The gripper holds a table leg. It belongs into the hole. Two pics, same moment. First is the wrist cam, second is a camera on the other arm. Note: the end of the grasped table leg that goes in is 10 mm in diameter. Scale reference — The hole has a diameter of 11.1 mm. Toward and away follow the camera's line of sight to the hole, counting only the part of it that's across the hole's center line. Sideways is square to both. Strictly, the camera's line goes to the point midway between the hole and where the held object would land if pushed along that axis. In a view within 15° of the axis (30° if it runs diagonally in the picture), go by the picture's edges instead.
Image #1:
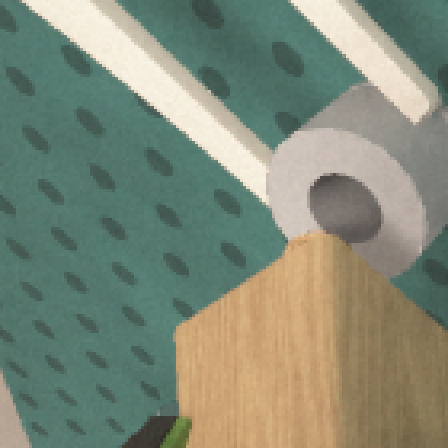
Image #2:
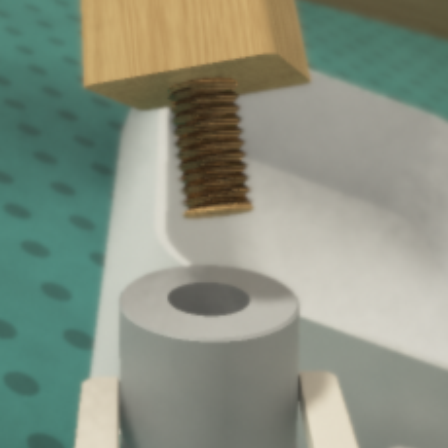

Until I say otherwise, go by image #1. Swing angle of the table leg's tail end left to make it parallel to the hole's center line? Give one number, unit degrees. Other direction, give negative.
25
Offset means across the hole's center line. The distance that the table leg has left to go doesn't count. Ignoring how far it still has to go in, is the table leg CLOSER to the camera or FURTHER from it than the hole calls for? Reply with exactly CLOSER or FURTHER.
FURTHER
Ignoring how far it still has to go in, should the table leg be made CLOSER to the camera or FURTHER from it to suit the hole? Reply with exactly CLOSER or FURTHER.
CLOSER
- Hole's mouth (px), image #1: x=345, y=209
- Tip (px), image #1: x=320, y=258
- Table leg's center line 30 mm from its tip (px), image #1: x=326, y=404
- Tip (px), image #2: x=218, y=214
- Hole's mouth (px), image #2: x=208, y=298
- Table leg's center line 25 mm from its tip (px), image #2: x=195, y=34
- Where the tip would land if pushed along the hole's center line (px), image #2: x=218, y=292
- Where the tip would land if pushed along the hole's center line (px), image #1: x=352, y=225
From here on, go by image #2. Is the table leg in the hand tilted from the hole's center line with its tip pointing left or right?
Right
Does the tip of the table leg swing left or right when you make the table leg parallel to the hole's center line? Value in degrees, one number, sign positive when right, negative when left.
-8
